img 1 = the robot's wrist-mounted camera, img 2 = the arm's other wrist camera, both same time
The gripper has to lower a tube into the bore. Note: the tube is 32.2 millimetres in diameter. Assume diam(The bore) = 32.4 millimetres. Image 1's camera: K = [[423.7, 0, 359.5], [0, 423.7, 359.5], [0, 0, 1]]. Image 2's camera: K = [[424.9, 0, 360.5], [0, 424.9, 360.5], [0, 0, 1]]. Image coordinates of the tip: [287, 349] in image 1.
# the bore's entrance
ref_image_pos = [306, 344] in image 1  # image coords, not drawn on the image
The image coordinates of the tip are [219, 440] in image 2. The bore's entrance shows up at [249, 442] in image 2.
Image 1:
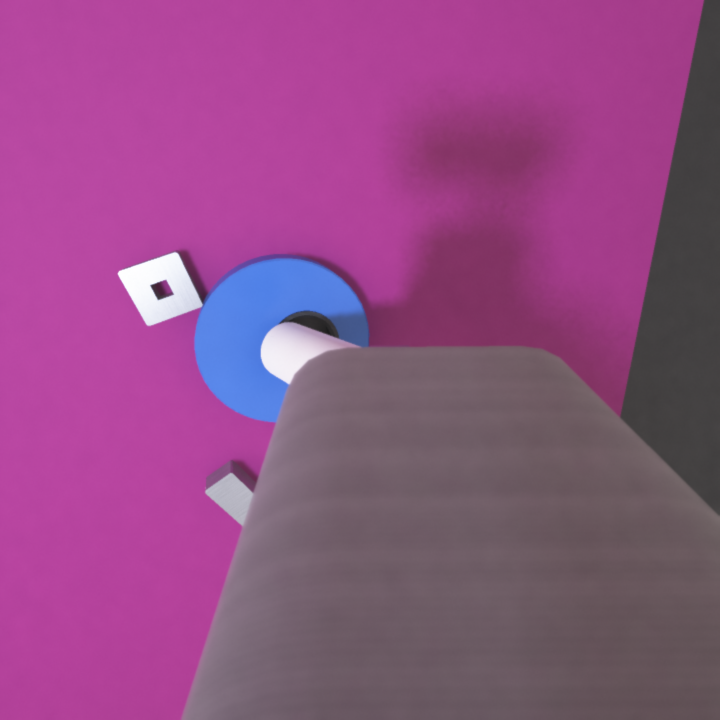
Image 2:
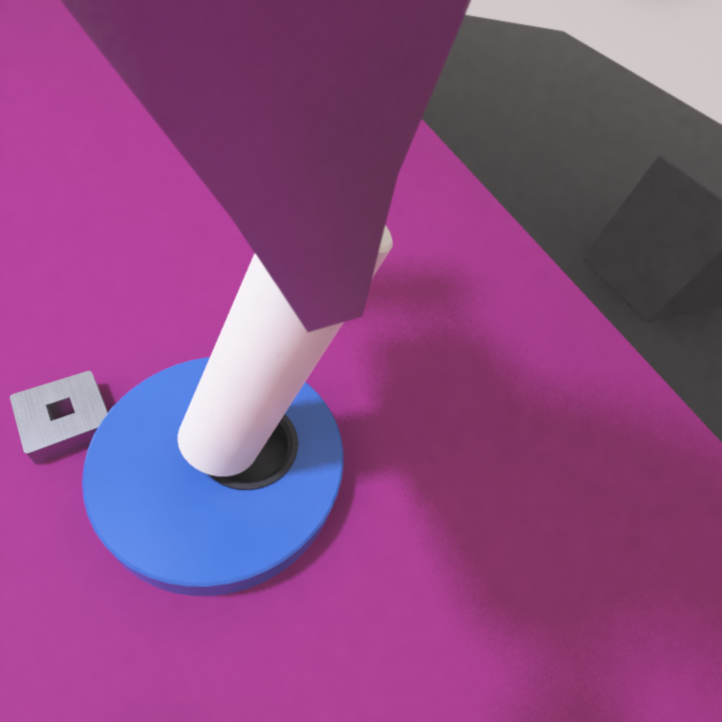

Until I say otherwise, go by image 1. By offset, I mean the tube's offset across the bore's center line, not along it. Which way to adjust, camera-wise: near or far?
Far.
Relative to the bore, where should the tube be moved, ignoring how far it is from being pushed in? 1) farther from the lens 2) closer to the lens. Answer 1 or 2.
1
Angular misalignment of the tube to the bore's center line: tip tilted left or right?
left
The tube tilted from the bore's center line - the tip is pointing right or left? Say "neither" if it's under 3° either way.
left
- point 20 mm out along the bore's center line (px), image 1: [312, 356]
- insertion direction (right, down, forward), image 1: [-0.28, -0.36, 0.89]
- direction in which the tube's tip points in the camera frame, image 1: [-0.59, -0.24, 0.77]
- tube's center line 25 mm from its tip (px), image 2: [239, 403]
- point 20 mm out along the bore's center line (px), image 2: [249, 418]
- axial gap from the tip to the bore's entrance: 6 mm
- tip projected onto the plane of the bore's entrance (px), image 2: [220, 447]
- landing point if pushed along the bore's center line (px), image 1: [285, 346]
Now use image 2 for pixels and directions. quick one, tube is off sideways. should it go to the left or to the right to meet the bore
to the right
